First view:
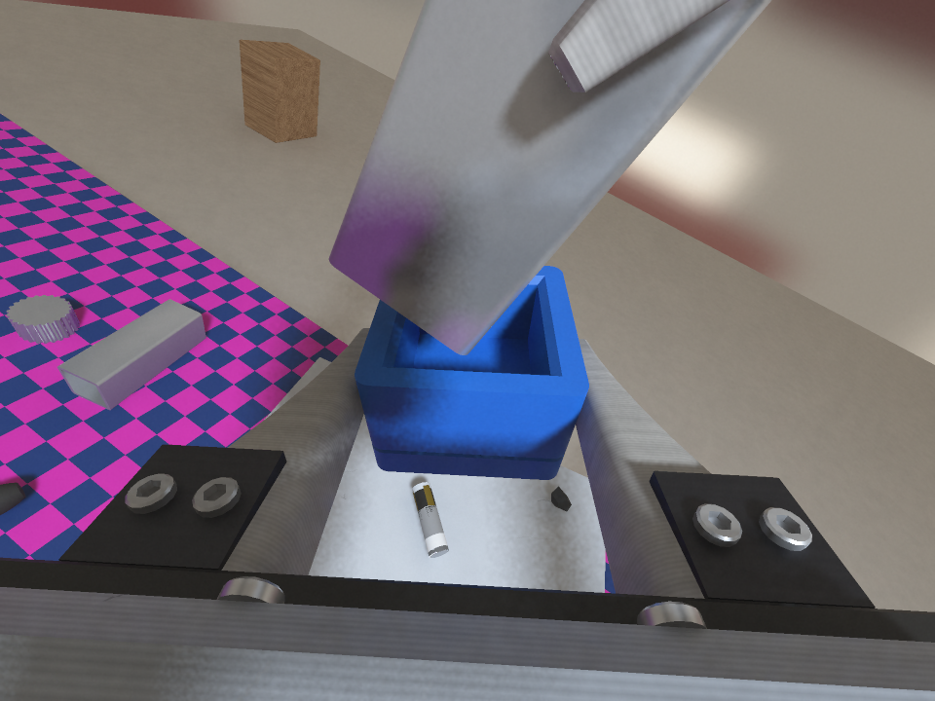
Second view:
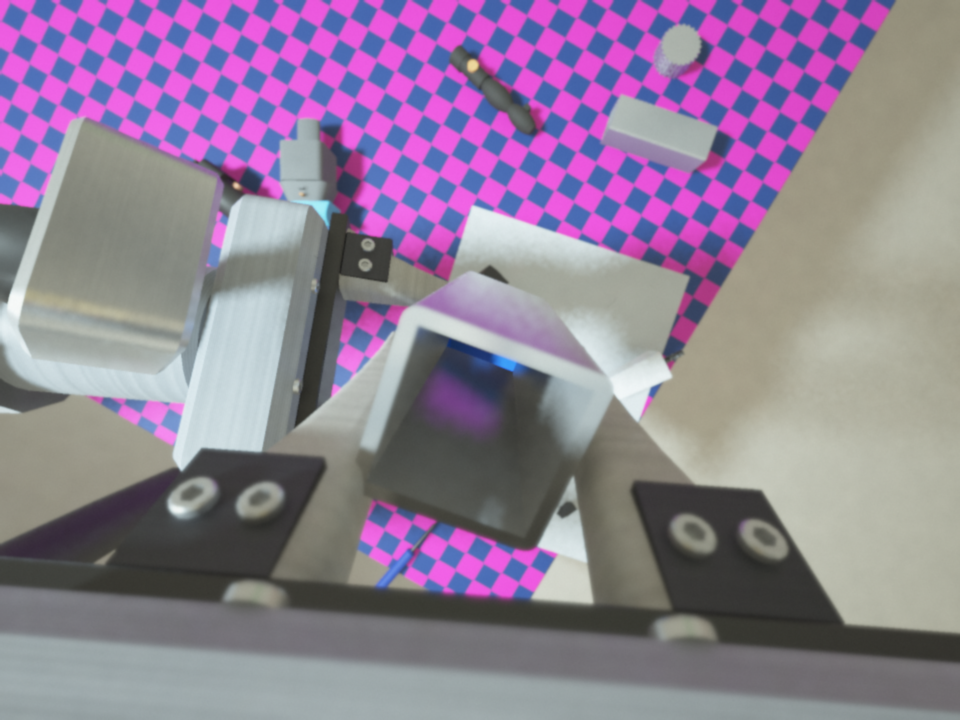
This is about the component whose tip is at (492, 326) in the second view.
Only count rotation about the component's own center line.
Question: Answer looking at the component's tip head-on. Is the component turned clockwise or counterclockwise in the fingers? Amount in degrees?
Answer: Counterclockwise, 17°
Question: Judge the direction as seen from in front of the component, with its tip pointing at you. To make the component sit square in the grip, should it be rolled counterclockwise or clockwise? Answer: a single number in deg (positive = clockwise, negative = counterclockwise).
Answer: 17
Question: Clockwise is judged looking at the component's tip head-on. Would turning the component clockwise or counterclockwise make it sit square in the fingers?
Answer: Clockwise
